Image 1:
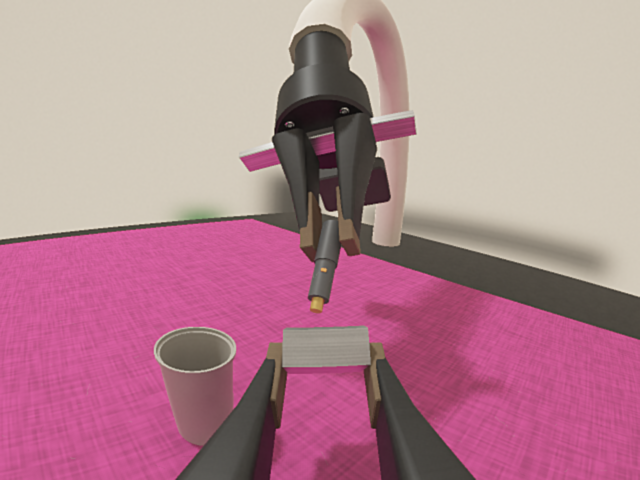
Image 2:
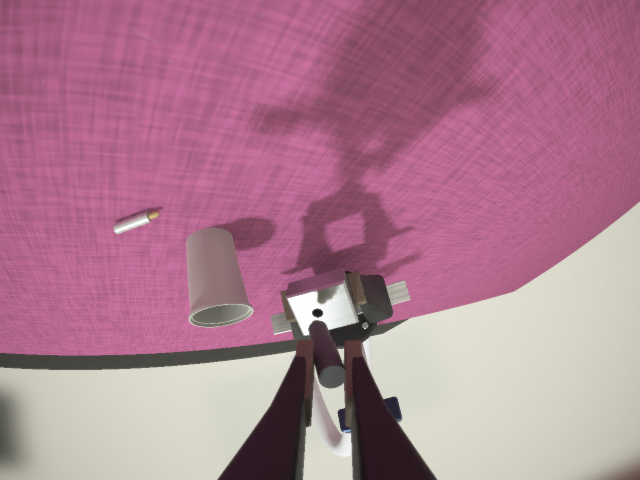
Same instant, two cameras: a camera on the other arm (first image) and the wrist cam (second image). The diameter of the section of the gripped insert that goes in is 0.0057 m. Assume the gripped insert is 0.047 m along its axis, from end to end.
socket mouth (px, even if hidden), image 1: (316, 333)
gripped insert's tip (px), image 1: (315, 311)
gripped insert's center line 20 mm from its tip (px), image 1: (324, 272)
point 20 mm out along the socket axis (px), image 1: (315, 290)
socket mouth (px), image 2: (317, 313)
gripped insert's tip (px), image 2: (316, 324)
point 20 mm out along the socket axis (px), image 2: (316, 335)
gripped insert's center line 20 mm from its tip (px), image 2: (322, 343)
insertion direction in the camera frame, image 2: [0.01, -0.36, 0.93]
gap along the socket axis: 10.5 mm
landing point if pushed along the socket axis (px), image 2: (316, 312)
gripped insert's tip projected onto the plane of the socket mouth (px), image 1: (316, 334)

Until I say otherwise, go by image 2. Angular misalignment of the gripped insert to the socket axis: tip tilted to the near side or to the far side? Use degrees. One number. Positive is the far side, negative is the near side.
10

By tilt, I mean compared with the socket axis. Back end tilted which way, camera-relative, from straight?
Toward the camera.

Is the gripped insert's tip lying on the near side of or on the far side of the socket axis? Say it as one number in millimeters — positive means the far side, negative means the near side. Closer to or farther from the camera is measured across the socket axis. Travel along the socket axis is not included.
-0.2

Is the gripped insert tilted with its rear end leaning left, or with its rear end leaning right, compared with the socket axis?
right

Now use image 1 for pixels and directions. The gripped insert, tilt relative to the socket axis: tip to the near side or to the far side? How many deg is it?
6 deg to the near side

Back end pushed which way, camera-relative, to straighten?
Toward the camera.
